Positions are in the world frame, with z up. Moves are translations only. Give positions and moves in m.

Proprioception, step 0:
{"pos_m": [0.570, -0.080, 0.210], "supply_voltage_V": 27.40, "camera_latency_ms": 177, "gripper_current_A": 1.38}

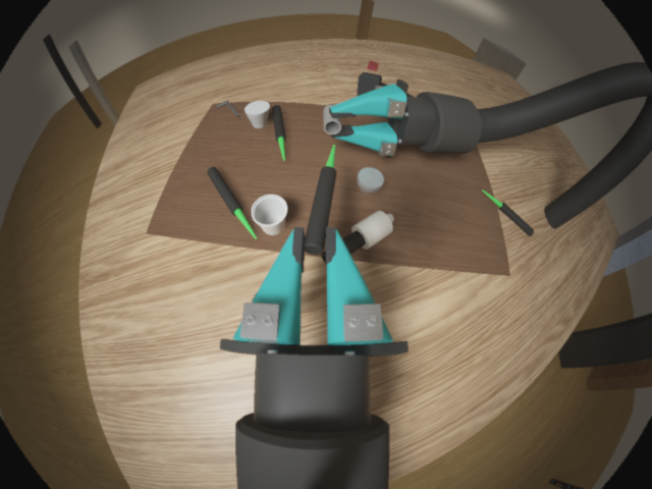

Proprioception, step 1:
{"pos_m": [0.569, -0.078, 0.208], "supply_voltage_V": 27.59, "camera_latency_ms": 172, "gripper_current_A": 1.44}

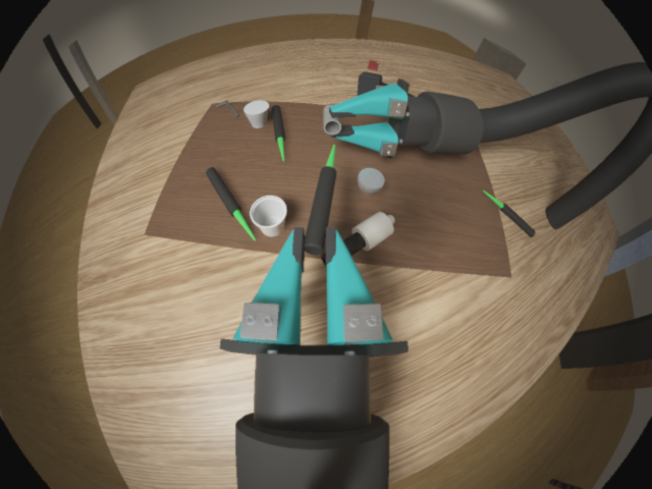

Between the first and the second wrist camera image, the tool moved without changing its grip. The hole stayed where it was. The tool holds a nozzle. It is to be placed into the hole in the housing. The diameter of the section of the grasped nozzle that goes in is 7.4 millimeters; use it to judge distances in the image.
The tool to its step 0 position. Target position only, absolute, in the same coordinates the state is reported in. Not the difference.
[0.570, -0.080, 0.210]
